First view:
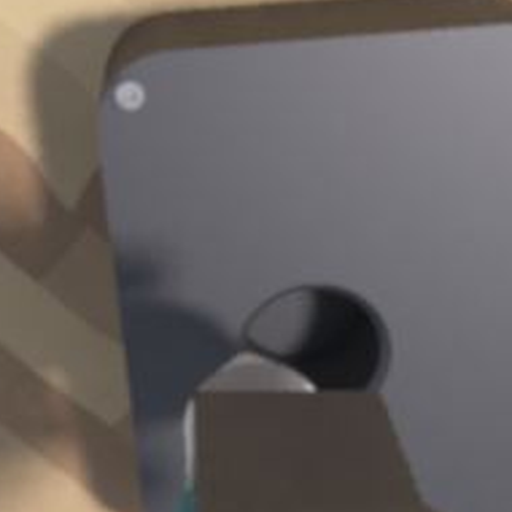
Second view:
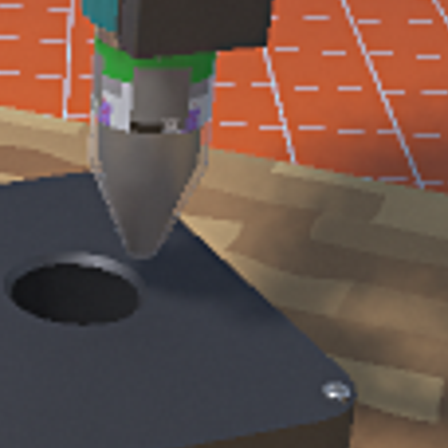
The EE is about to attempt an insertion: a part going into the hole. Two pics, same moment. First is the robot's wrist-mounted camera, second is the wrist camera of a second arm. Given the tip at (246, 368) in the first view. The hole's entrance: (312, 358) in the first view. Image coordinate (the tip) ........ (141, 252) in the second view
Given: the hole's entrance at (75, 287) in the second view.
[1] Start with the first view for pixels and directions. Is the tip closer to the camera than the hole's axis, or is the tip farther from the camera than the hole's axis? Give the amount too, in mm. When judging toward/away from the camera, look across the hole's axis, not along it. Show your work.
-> The first view: tip at (246, 368), hole at (312, 358)
The second view: tip at (141, 252), hole at (75, 287)
Let g be the gap along the axis, d the offset away from the first view's camera, and s the offset to the right in the first view
s ≈ -11.2 mm
In the first view it looks -1.2 mm out along the axis: 0.45 g + 0.89 d + 0.05 s = -1.2
In the second view it looks 7.4 mm out along the axis: 0.87 g + 0.42 d - 0.27 s = 7.4
Solving: g = 7.1 mm, d = -4.3 mm
=> closer, 4.3 mm
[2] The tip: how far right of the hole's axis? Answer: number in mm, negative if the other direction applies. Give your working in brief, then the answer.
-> Tip at (246, 368), hole at (312, 358)
Gap along the axis ≈ 7.0 mm
Pushed straight in, it lands at (243, 349)
Its miss has a component of 65.9 px left
Scale that way ≈ 5.9 px/mm
Offset = 65.9 / 5.9 = 11.2 mm
=> -11.2
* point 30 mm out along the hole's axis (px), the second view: (84, 143)
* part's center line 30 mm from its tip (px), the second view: (151, 105)
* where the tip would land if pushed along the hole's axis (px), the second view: (138, 285)
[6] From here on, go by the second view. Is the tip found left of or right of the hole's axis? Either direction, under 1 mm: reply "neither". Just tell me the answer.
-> right
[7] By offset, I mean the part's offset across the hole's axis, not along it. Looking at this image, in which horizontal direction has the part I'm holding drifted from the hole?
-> To the right.
